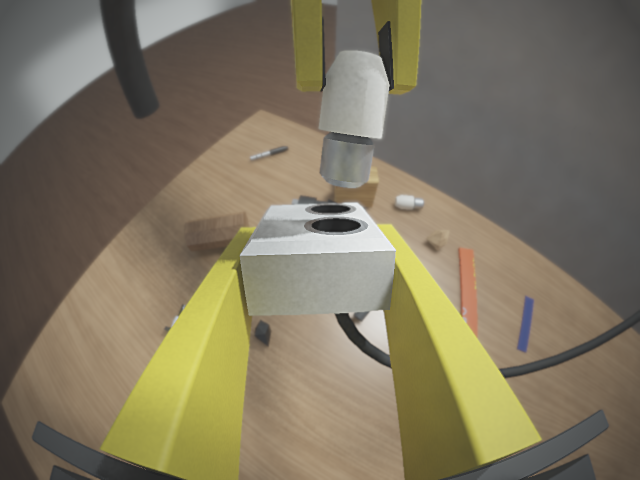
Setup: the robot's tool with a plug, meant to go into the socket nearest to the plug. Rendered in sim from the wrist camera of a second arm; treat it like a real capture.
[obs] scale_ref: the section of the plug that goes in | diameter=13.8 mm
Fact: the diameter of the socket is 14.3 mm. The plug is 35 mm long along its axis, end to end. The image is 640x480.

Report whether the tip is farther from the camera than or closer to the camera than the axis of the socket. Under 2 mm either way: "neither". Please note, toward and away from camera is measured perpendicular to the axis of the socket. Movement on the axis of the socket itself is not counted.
neither
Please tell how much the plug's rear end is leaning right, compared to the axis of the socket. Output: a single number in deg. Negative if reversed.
8
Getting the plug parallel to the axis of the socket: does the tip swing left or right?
right
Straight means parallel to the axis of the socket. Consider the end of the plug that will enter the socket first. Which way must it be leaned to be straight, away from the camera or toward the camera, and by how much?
Toward the camera, 5°
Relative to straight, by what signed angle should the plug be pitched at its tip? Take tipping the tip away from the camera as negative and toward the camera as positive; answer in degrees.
+5°
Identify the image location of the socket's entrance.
(336, 224)
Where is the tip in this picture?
(343, 182)
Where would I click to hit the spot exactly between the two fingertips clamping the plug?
(355, 89)
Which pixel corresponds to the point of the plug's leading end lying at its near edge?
(343, 187)
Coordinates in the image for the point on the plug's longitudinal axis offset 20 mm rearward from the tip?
(353, 110)
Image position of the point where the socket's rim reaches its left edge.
(311, 224)
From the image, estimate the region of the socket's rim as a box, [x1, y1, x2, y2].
[311, 218, 360, 232]
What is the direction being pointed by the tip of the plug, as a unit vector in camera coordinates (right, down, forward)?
[-0.11, 0.90, 0.43]
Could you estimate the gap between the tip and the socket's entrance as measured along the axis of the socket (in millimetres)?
12.0
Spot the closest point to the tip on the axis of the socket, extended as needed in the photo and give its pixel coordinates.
(335, 183)
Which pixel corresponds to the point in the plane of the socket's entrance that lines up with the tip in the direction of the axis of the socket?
(343, 224)
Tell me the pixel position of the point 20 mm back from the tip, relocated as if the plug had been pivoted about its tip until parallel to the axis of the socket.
(341, 110)
